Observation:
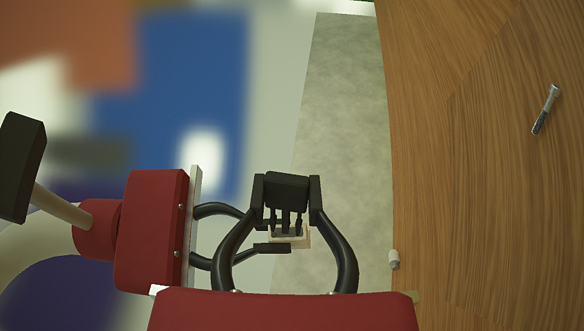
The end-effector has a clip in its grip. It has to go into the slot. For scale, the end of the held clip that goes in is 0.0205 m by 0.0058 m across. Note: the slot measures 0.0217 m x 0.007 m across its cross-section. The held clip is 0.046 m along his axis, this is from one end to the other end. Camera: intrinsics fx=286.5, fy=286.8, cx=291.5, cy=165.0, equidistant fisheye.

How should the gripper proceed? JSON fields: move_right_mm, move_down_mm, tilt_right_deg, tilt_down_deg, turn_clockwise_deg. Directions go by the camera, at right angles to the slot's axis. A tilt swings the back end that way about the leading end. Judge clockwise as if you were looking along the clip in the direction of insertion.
{"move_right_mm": 0.1, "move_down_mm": -0.1, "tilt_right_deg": -7, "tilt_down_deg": 25, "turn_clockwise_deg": -11}
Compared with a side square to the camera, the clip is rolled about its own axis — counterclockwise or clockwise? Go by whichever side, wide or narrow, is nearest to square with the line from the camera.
clockwise
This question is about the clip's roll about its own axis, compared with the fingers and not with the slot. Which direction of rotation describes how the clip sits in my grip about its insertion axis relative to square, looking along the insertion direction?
Clockwise
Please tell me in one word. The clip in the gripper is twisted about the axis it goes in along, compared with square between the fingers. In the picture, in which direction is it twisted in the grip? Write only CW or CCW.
CW
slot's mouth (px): [286, 232]
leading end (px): [285, 230]
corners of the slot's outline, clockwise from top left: [271, 227], [303, 226], [303, 236], [271, 237]
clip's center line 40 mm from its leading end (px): [286, 186]
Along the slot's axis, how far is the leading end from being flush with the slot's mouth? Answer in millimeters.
Unclear when looking along the axis: about 0 to 15 mm. A look from the side would settle it.
